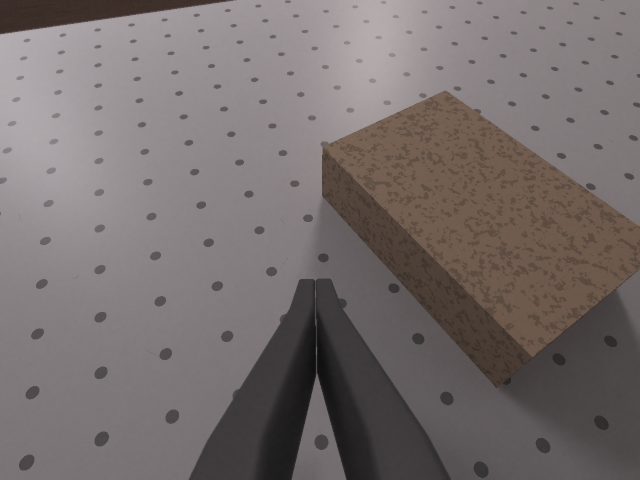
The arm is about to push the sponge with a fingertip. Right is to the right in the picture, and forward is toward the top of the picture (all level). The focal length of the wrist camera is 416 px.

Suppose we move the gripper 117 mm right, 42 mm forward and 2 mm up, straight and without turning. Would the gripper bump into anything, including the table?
Yes.

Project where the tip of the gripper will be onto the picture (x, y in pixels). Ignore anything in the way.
(623, 208)
